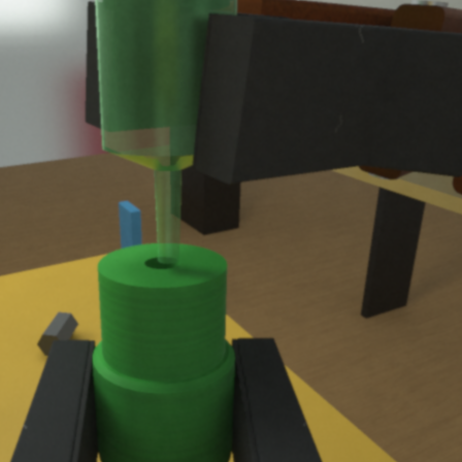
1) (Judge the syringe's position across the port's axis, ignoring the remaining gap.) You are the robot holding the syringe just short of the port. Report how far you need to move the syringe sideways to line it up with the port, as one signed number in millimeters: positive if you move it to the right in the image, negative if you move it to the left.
-1 mm
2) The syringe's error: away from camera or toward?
Toward the camera.
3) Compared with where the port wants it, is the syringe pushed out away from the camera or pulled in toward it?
Pulled in
